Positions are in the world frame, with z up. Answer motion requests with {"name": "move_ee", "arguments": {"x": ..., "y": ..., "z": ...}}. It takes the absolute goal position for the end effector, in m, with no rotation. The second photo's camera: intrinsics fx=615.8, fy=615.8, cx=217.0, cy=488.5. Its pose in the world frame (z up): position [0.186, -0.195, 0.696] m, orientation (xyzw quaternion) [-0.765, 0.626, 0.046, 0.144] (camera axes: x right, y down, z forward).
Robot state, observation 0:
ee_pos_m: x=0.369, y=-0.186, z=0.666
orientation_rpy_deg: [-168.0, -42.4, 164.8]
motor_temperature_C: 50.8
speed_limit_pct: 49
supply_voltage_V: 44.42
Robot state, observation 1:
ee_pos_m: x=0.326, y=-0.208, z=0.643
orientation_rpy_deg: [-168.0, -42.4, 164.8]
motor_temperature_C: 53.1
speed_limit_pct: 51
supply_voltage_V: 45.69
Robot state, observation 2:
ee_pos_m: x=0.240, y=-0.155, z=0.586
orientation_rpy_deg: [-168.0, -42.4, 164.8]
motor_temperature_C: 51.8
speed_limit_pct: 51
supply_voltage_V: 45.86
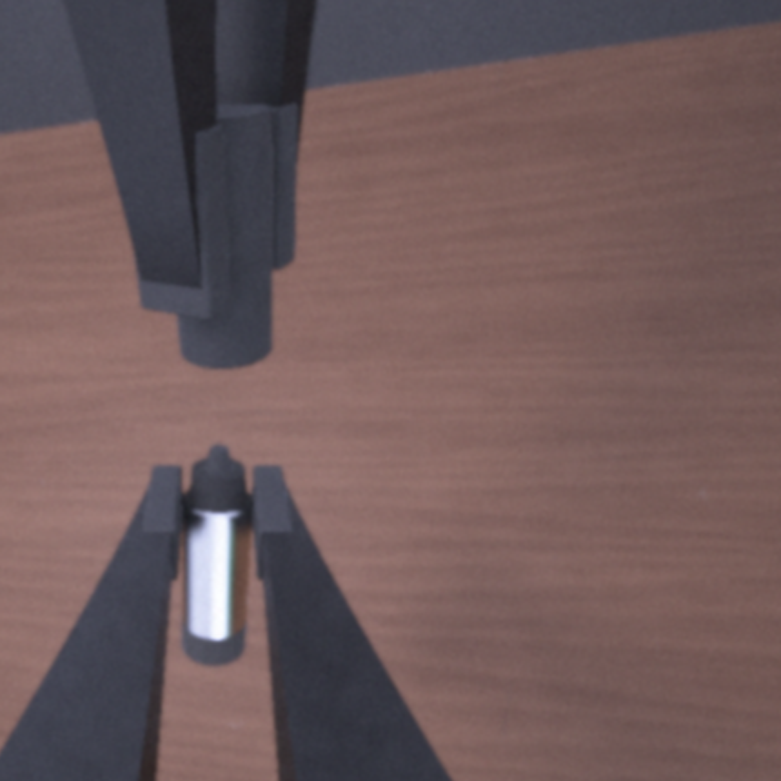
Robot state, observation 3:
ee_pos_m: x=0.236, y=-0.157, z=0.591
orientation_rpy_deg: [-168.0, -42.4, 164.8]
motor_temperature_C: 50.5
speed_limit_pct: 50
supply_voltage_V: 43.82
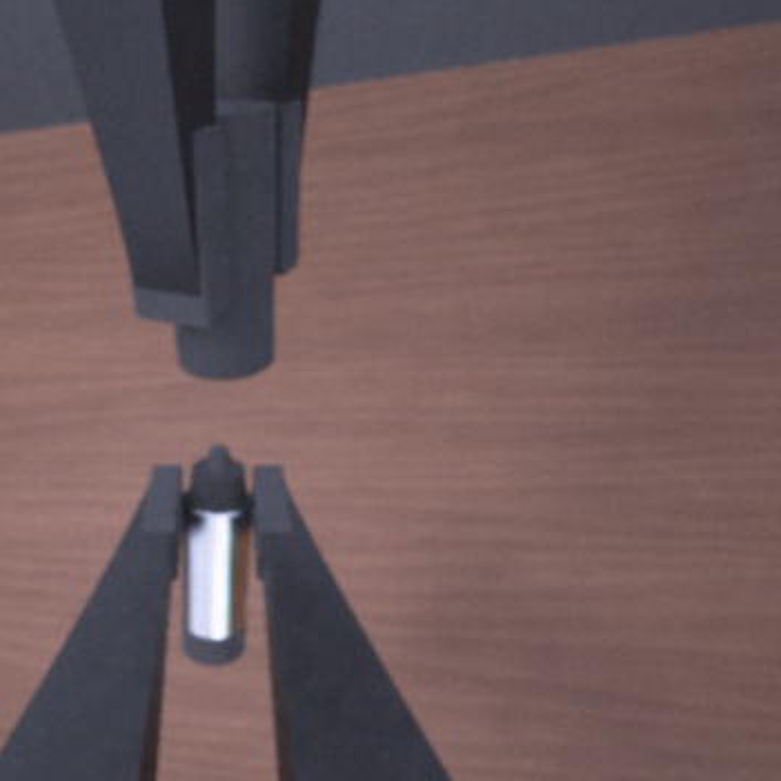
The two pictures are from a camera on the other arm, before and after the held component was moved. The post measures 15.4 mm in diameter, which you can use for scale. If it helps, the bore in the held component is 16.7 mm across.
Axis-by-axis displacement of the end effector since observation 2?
x=-0.004, y=-0.002, z=0.005
